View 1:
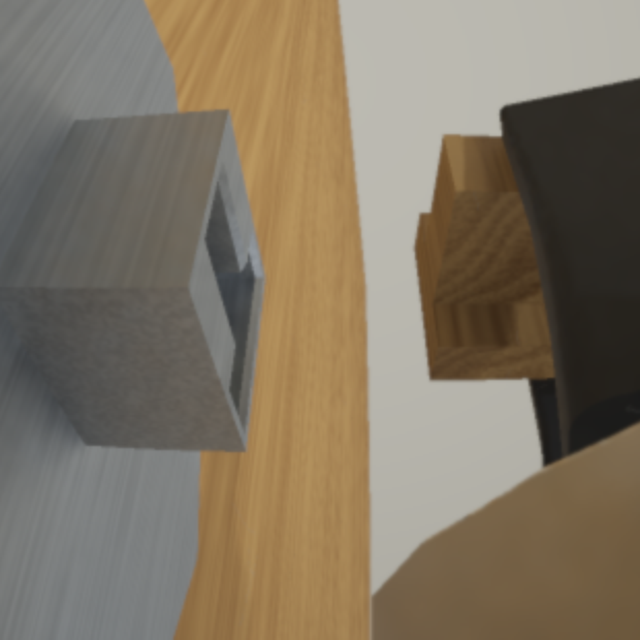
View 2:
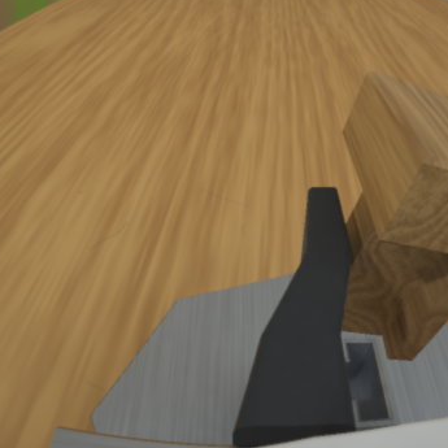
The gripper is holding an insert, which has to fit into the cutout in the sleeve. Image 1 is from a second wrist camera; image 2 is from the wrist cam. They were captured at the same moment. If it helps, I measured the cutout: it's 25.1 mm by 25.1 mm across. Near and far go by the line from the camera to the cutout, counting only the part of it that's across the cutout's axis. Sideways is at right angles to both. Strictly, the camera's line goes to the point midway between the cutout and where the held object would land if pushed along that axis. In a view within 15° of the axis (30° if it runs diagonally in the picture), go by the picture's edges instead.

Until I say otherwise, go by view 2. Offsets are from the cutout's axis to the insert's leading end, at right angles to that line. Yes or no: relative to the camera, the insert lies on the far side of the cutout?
Yes
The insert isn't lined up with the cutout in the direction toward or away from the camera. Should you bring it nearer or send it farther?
Nearer
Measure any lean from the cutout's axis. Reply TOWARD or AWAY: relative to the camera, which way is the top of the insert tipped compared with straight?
AWAY
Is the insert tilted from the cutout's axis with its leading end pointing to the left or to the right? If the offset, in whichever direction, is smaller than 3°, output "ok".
left
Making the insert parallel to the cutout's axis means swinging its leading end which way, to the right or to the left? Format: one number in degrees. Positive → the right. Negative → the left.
7.1
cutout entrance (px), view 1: [236, 281]
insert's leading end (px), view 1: [434, 241]
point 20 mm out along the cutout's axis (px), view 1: [404, 271]
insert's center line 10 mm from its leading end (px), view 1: [515, 242]
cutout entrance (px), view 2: [338, 378]
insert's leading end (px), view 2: [357, 315]
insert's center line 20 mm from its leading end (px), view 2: [398, 254]
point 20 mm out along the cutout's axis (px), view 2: [362, 335]
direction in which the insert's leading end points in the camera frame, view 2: [-0.26, 0.84, 0.47]
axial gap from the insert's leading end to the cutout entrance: 24 mm
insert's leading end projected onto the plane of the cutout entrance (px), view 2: [330, 369]
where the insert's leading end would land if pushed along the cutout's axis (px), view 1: [236, 254]
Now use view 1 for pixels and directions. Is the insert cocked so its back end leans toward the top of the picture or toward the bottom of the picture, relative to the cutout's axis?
down
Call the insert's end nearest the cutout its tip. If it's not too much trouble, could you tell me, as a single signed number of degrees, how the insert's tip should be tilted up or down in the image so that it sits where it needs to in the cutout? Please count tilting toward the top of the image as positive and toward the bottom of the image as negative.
-5.8°
